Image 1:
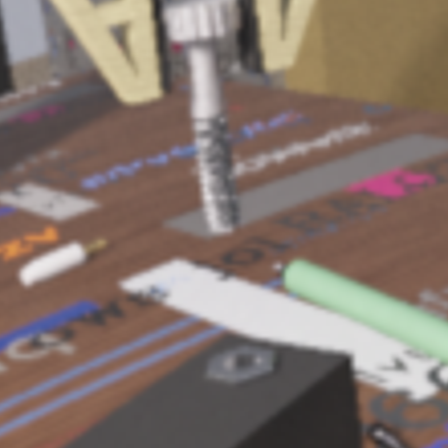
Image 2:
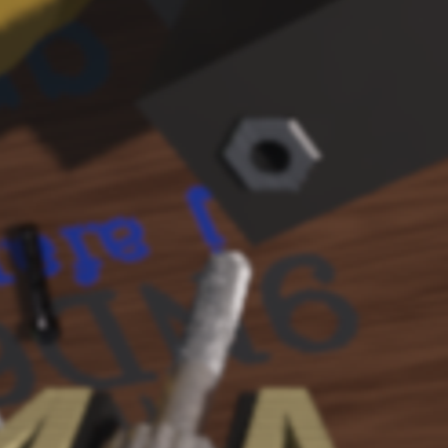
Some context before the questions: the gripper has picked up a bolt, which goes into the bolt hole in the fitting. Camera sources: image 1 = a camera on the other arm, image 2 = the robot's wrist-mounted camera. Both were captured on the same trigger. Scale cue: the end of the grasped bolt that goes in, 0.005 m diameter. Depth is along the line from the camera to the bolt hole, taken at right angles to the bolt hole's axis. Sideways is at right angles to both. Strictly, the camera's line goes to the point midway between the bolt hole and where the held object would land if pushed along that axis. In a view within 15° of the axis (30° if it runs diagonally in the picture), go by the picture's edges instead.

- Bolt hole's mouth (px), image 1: (240,361)
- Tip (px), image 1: (225,226)
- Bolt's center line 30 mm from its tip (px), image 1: (197,26)
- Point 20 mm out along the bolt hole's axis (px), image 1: (221,240)
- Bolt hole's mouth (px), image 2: (270,157)
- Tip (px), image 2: (227,268)
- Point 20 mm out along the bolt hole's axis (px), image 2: (239,257)
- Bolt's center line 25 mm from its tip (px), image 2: (174,436)
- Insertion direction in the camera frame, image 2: [0.00, -0.55, 0.84]
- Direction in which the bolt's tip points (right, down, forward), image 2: [0.00, -0.55, 0.84]
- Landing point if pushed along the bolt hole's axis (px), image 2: (262,157)
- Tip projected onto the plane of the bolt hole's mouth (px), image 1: (246,359)
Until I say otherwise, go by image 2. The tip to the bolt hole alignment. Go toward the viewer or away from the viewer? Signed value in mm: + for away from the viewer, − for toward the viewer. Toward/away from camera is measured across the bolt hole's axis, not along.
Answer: 0
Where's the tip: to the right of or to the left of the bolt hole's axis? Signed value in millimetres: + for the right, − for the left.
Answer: -1
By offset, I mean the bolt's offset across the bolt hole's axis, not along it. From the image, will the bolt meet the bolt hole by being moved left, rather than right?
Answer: No
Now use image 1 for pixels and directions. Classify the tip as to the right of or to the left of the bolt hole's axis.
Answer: Right
